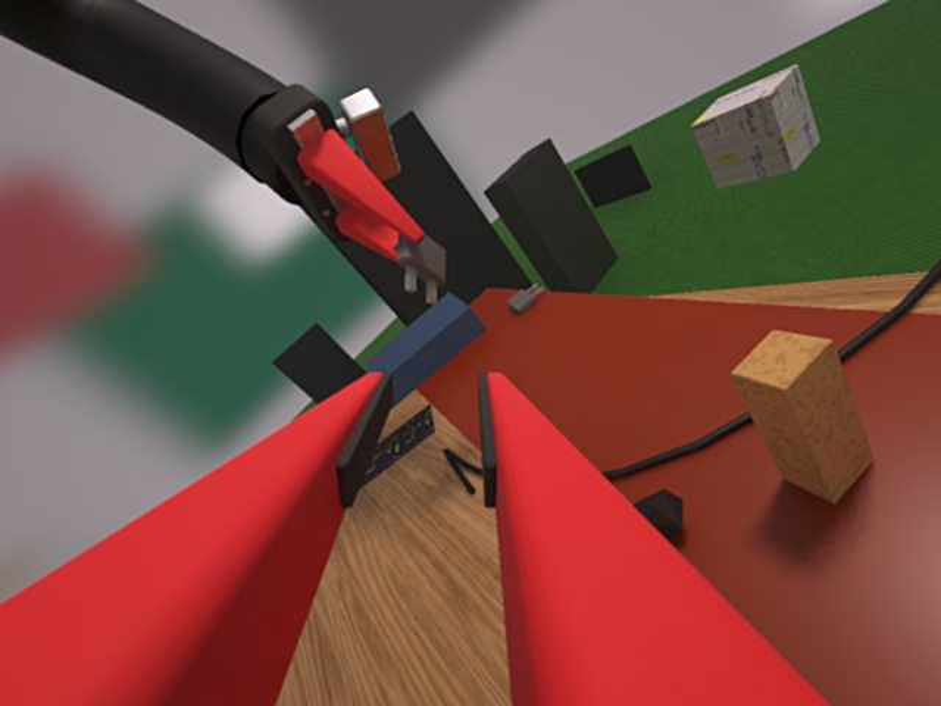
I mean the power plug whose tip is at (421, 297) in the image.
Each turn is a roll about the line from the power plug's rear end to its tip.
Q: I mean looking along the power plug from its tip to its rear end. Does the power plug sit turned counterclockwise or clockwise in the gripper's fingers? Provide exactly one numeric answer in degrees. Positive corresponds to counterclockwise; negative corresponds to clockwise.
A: +29.5

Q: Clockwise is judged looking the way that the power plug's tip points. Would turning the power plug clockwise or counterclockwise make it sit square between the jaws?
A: Counterclockwise

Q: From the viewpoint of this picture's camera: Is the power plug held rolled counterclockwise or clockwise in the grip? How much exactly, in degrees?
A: 29.5 deg counterclockwise

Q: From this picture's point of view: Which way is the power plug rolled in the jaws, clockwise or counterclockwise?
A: Counterclockwise

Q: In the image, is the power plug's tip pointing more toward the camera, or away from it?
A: Toward
